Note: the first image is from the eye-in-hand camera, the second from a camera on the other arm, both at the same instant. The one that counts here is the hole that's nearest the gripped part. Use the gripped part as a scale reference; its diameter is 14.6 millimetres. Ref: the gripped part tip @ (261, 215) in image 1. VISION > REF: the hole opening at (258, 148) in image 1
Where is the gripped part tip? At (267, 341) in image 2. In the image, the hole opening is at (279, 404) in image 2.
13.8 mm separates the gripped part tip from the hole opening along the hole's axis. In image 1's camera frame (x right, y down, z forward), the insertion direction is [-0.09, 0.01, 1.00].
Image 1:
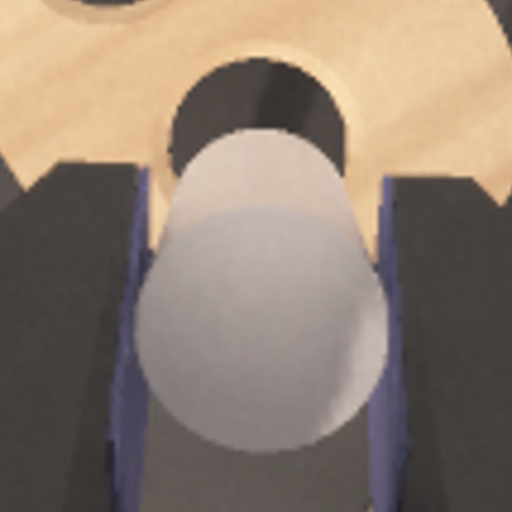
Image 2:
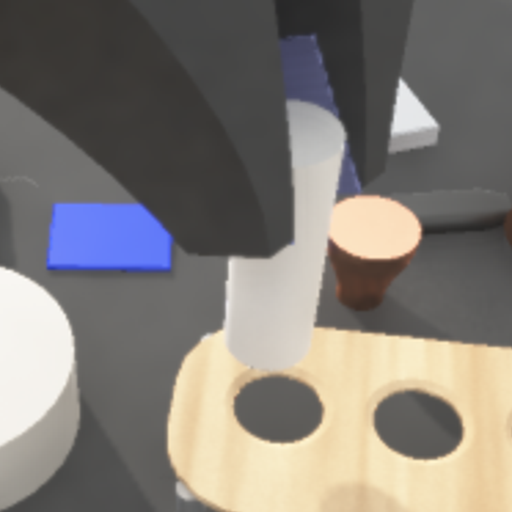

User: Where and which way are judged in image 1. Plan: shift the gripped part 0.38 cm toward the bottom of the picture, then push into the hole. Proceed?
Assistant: No. That move goes the wrong way. Shift the gripped part 0.38 cm toward the top of the picture. Then push it straight in.
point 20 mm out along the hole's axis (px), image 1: (255, 180)
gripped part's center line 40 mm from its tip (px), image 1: (262, 321)
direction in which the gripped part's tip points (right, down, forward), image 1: [-0.10, 0.01, 1.00]
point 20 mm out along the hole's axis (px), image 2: (289, 326)
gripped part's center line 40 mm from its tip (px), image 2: (290, 146)
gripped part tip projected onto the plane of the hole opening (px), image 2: (261, 394)
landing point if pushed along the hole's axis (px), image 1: (262, 190)
